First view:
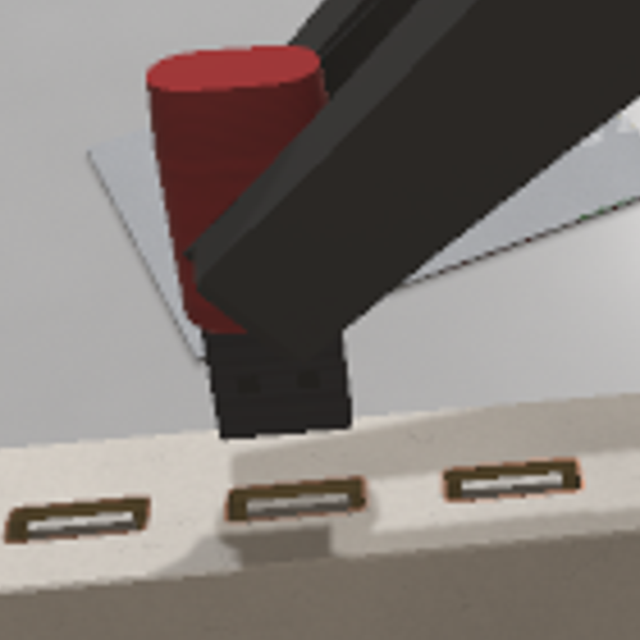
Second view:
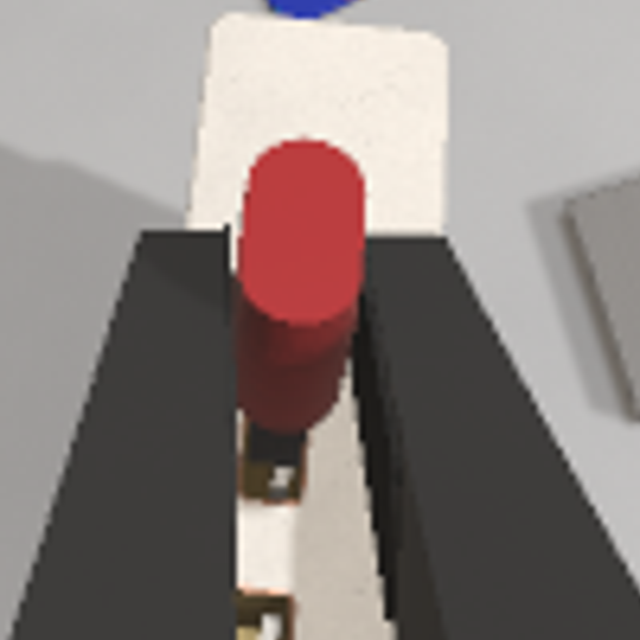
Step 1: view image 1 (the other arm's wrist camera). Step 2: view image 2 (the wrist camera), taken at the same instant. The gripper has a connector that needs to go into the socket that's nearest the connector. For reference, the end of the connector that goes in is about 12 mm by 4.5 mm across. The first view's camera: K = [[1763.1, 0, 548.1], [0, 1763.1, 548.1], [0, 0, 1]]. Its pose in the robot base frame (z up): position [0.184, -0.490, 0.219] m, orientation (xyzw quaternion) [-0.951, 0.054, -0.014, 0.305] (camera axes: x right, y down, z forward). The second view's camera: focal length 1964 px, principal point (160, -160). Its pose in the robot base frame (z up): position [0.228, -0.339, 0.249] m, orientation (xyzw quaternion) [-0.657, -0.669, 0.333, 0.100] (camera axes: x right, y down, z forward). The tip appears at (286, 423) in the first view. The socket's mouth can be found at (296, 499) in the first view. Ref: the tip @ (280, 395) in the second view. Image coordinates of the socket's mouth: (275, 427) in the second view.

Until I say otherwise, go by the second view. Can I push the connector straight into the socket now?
Yes. It's lined up and straight, so guide it straight in.
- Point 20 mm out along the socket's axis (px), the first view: (268, 313)
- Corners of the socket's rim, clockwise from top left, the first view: (229, 490), (363, 477), (365, 509), (227, 522)
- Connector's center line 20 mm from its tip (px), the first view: (256, 224)
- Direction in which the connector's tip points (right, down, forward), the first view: [0.04, 0.80, 0.60]
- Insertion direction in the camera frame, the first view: [0.04, 0.80, 0.60]
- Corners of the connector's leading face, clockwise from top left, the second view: (259, 324), (312, 329), (301, 469), (246, 463)
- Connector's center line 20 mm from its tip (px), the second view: (292, 303)
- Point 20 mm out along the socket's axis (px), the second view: (287, 343)
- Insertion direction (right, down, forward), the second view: [0.00, 0.58, 0.82]
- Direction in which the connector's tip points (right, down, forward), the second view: [0.00, 0.58, 0.82]
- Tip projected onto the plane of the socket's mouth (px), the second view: (275, 429)
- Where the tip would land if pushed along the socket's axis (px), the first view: (298, 499)
